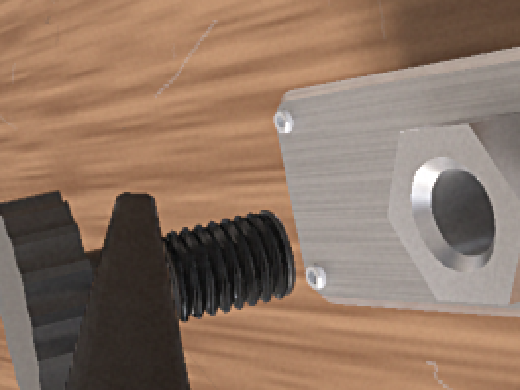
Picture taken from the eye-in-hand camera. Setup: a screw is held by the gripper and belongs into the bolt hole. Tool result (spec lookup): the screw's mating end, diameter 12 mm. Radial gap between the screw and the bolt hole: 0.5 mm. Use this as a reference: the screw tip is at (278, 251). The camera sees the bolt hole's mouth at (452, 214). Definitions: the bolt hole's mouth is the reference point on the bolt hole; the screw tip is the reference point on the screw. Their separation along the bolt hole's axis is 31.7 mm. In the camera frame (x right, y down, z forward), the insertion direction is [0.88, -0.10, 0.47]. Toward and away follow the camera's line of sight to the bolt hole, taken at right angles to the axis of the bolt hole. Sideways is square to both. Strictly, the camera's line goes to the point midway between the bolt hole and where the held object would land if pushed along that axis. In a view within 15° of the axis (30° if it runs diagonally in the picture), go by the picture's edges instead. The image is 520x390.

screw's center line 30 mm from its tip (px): (63, 304)
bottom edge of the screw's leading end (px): (290, 295)
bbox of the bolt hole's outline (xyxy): [420, 170, 485, 258]
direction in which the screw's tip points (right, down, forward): [0.96, -0.17, 0.24]
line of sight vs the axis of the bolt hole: 49°
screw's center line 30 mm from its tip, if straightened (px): (80, 304)
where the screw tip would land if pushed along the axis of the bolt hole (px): (453, 205)
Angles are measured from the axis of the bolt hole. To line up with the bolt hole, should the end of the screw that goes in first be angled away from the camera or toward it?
away
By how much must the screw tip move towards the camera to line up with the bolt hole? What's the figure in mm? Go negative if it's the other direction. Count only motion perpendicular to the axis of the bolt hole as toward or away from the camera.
-1.0
